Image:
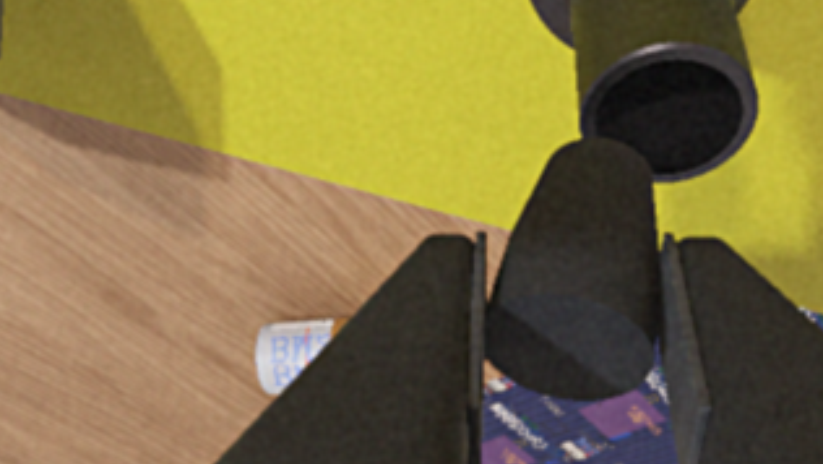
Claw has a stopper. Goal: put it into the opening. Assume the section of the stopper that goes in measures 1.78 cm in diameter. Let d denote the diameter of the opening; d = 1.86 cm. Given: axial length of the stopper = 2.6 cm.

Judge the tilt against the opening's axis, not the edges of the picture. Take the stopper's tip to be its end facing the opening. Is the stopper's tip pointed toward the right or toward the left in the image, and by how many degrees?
Toward the right, 11°
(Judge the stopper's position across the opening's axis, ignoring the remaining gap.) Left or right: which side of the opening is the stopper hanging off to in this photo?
left
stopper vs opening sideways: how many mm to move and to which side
9.4 mm, right
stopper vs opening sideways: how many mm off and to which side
9.4 mm, left
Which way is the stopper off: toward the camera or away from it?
Away from the camera, 1.2 mm.
